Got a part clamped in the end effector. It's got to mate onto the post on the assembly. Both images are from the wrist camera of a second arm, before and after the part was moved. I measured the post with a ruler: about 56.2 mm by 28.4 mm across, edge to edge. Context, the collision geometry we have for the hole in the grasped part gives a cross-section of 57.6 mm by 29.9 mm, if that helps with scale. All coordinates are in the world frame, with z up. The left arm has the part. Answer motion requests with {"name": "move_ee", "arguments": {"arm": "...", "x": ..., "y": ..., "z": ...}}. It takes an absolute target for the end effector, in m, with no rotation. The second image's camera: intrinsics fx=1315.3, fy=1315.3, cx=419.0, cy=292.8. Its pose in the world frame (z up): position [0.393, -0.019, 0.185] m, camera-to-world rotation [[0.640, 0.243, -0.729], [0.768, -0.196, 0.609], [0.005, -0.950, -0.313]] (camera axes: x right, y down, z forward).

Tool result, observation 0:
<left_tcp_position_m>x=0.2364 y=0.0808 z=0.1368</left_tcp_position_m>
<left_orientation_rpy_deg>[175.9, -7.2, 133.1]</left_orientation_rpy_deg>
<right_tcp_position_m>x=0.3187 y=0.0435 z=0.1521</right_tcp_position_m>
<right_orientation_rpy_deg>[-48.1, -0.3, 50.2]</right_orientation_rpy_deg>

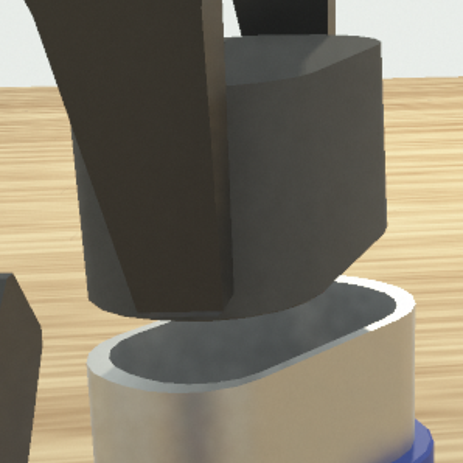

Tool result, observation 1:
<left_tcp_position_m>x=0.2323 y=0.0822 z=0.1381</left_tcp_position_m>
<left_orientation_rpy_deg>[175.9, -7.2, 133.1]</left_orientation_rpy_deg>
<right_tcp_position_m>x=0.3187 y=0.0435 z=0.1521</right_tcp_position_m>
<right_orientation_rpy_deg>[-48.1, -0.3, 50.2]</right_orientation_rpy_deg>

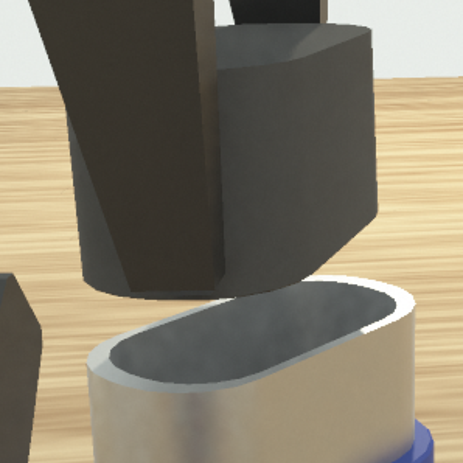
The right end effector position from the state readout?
x=0.3187 y=0.0435 z=0.1521
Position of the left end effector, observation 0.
x=0.2364 y=0.0808 z=0.1368
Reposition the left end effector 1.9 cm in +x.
{"name": "move_ee", "arguments": {"arm": "left", "x": 0.2513, "y": 0.0822, "z": 0.1381}}
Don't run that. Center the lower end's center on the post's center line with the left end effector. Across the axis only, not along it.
{"name": "move_ee", "arguments": {"arm": "left", "x": 0.2354, "y": 0.0830, "z": 0.1381}}
